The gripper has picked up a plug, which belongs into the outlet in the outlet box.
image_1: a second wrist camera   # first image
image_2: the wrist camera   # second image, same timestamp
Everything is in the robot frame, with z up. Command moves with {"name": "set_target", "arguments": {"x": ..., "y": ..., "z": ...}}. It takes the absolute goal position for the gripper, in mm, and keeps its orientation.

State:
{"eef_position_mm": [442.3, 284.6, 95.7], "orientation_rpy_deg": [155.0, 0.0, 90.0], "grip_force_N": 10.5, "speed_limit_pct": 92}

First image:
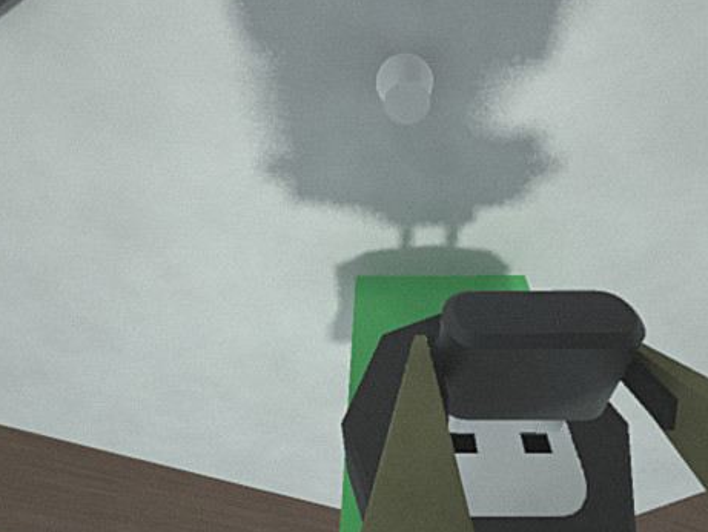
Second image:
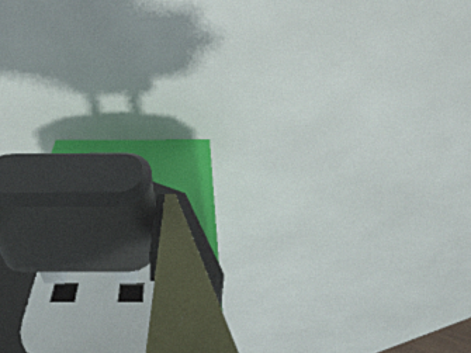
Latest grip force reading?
10.5 N
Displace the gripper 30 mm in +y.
{"name": "set_target", "arguments": {"x": 442.3, "y": 314.6, "z": 95.7}}
